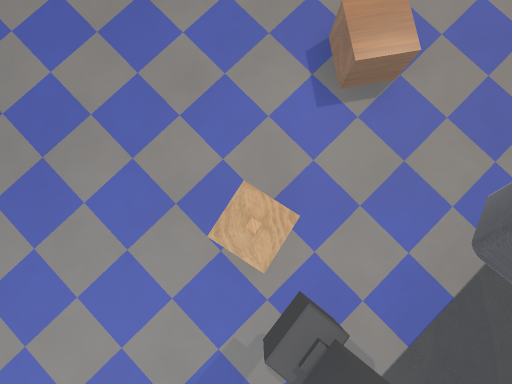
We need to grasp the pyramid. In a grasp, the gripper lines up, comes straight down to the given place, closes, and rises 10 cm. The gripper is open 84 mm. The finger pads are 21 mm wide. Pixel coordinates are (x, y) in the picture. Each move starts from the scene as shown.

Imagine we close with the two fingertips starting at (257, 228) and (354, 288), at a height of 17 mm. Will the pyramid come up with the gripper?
No.

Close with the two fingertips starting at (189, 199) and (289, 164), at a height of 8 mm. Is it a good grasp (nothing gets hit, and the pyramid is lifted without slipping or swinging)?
No
